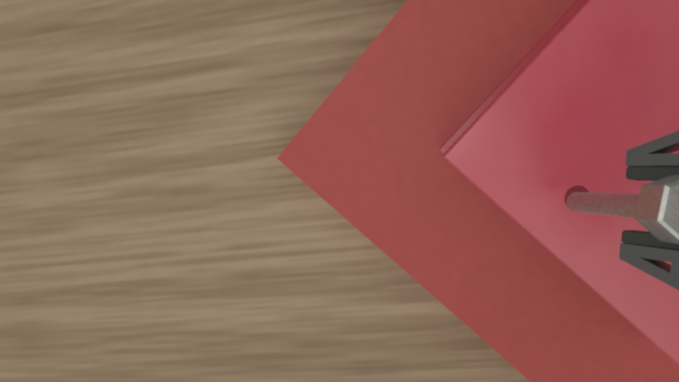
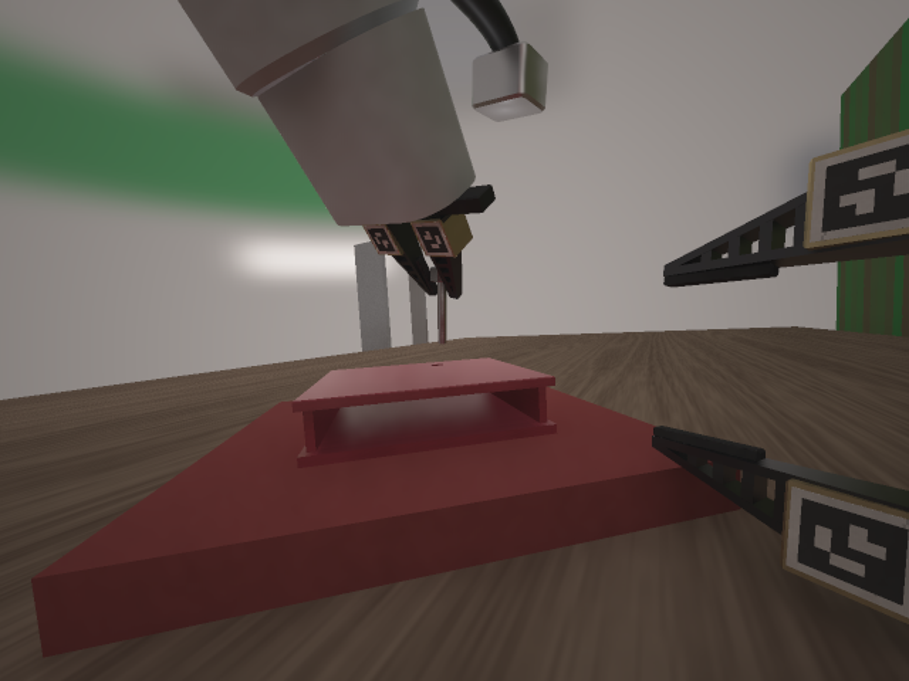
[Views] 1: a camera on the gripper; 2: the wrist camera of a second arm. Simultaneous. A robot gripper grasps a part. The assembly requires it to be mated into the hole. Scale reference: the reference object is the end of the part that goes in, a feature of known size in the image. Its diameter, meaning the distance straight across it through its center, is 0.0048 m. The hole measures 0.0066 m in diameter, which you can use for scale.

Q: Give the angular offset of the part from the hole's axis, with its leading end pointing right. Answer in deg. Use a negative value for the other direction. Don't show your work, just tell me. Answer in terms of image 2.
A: -2.6
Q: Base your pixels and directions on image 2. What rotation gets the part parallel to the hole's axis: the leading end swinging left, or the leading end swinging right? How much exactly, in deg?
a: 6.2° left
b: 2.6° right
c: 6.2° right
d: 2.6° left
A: b
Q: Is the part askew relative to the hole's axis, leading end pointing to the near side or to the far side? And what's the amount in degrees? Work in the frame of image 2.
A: Far side, 13.0°
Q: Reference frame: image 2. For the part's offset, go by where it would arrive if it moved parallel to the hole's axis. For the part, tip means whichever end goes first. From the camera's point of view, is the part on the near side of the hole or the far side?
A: The far side.
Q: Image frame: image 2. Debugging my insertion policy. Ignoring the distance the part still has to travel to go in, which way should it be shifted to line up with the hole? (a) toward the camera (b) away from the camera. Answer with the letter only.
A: a
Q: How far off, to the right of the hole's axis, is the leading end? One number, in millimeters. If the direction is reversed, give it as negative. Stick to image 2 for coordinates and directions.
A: +3.5
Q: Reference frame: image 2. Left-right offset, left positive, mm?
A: -3.5 mm
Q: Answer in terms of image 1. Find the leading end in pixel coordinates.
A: (576, 202)
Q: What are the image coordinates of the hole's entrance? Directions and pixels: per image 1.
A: (577, 198)
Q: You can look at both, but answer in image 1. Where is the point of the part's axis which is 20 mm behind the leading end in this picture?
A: (624, 205)
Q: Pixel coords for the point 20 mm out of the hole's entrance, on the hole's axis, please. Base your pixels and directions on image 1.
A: (606, 215)
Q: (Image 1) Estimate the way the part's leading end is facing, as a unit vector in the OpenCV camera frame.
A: [0.01, -0.01, 1.00]
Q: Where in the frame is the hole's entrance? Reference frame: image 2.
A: (437, 364)
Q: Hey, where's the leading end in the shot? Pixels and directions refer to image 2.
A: (442, 342)
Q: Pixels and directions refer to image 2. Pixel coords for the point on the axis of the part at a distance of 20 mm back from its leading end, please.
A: (442, 305)
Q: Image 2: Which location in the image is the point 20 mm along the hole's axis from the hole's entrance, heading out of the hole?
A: (434, 327)
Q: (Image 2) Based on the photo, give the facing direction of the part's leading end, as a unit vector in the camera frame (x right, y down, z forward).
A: [0.00, 0.96, 0.29]
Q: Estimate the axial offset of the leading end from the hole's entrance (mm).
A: 11.5 mm
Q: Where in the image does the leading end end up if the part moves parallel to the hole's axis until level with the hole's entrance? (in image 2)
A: (443, 364)
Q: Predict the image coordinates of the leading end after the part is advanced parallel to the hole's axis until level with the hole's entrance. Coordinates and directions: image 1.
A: (562, 193)
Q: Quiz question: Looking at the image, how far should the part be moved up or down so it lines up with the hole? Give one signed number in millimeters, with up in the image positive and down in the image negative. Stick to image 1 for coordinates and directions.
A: -1.2 mm
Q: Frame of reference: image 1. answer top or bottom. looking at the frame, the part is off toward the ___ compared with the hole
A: top
